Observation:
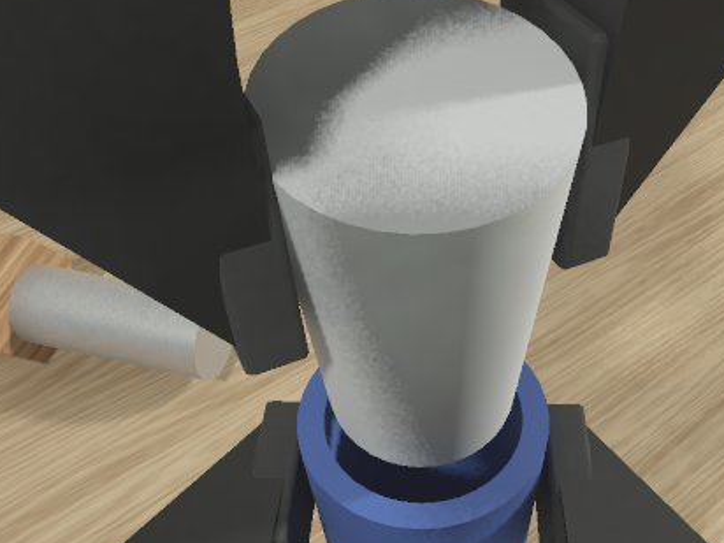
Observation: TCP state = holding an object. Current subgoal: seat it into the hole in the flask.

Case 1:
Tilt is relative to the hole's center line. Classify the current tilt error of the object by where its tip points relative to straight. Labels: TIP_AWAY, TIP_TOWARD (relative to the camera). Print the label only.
TIP_AWAY

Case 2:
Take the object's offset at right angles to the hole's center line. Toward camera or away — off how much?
2.1 mm away from the camera.

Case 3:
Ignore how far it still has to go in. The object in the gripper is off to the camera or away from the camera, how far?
Away from the camera, 2.1 mm.

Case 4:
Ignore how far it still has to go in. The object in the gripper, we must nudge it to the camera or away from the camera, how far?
To the camera, 2.1 mm.
